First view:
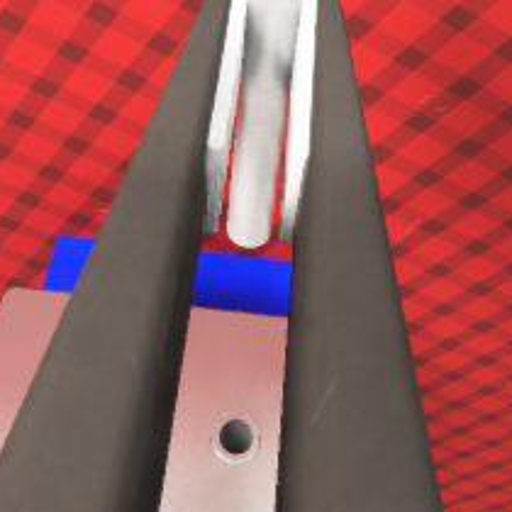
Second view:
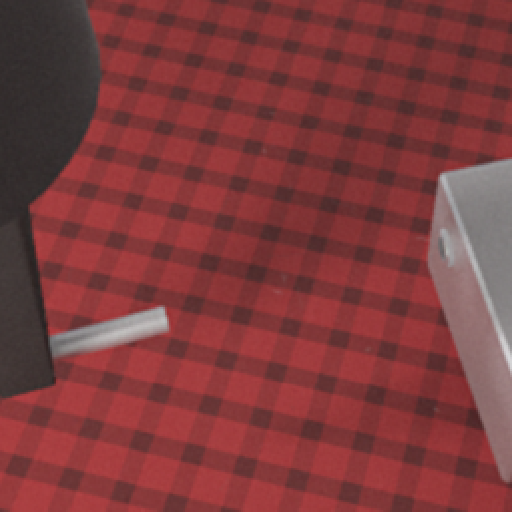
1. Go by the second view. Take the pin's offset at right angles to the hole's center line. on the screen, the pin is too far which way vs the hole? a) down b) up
a
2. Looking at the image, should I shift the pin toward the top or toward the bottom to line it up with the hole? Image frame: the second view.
Shift it toward the top of the image.
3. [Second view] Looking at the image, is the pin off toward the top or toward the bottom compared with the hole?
It's off toward the bottom of the image.
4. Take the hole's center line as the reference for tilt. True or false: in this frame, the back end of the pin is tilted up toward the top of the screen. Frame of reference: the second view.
False
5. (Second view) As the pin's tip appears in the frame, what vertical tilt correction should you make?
Tip tilted down
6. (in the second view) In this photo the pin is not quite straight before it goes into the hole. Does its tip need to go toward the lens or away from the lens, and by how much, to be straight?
Away from the lens, 4°
